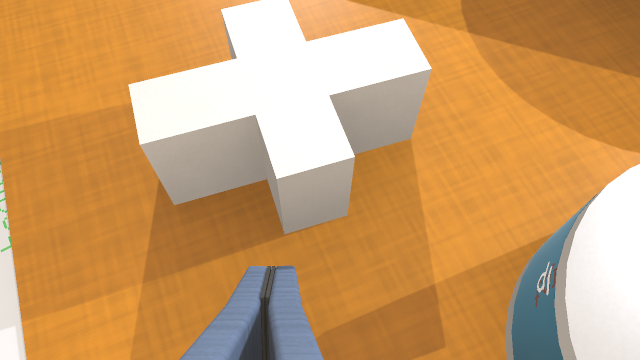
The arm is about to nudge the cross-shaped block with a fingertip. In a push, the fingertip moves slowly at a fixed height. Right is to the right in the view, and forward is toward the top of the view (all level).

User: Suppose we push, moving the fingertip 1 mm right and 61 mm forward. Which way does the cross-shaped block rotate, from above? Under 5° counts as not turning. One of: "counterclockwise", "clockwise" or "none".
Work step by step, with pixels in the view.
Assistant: The push goes from [272, 312] to [287, 100].
In the view, it goes mostly up.
The center of mass is at [285, 114]. Projected to the push's height, it's at [285, 119].
The push's line passes through the center of mass.
Pushing up, through the center of mass, slides it with almost no turn.
Answer: none
